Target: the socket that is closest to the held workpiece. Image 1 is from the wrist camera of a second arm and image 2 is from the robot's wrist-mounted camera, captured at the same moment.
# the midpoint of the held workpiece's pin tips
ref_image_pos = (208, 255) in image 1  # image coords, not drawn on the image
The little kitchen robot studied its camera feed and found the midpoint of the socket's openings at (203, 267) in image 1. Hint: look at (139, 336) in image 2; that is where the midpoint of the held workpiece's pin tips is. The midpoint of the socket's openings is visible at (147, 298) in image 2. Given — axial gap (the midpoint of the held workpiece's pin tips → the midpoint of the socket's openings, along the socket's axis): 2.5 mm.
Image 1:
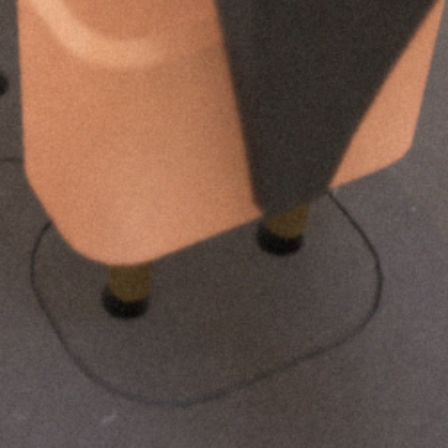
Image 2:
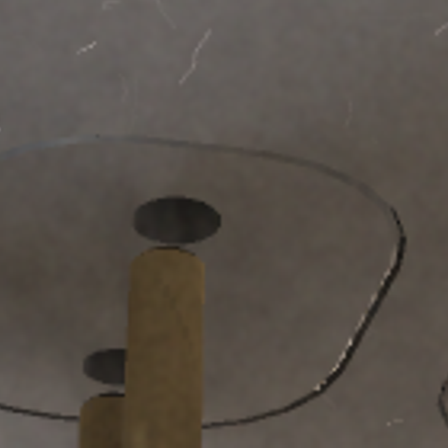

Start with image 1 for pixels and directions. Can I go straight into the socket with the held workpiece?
Yes. It's lined up and straight, so guide it straight in.

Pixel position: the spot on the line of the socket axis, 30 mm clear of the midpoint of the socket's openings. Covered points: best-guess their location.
(221, 67)

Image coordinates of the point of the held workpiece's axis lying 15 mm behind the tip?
(217, 160)

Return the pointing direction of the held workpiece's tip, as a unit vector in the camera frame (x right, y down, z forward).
[0.07, 0.74, 0.67]

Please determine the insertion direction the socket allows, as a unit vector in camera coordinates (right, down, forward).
[0.07, 0.74, 0.67]

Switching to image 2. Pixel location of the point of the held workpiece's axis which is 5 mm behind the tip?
(136, 415)

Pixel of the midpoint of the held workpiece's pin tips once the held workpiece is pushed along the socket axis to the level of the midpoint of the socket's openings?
(140, 299)

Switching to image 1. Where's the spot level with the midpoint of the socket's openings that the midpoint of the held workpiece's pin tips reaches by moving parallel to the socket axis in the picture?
(207, 269)

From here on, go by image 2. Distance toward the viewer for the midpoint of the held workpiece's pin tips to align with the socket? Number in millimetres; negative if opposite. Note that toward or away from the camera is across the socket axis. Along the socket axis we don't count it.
0.1

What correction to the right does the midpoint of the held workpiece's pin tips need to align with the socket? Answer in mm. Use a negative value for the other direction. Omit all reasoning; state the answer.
0.4
